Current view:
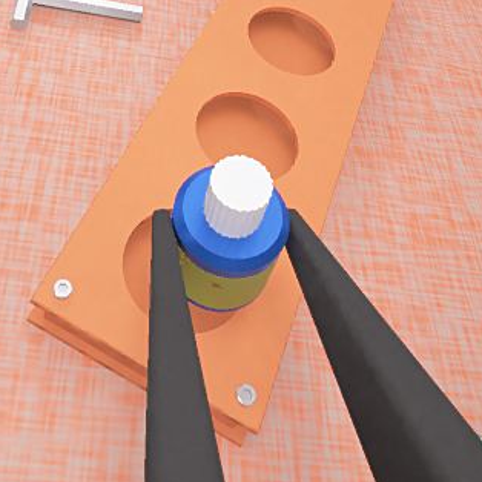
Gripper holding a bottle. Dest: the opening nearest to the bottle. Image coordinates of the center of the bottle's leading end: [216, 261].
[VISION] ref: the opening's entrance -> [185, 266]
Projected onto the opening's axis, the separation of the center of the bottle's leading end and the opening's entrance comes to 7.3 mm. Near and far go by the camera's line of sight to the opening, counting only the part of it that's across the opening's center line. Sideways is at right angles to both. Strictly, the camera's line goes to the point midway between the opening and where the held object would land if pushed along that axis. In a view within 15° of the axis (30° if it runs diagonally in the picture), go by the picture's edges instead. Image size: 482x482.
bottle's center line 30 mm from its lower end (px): [235, 202]
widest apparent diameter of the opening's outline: 132 px
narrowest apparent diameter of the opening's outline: 117 px
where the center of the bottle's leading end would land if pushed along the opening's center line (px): [208, 273]
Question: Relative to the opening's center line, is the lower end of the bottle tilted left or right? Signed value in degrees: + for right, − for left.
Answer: 6
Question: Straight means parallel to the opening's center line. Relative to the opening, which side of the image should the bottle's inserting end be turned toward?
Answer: Left
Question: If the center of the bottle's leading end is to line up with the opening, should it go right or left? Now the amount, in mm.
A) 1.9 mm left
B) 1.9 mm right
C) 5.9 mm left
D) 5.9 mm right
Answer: C
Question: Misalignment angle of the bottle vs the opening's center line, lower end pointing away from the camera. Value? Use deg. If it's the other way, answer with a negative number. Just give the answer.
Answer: 4
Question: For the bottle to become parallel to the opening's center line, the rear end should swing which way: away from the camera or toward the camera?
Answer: away
